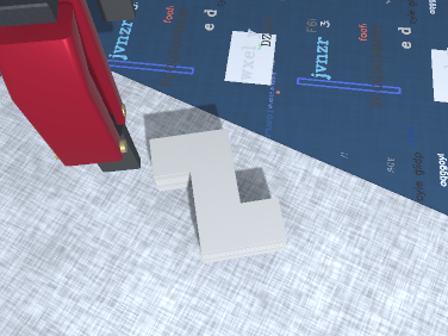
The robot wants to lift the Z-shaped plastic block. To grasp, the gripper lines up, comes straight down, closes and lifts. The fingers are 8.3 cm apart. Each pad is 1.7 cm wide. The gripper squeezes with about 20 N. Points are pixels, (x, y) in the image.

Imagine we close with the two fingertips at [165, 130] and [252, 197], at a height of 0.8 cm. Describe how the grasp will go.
A finger hits the Z-shaped plastic block on the way in.
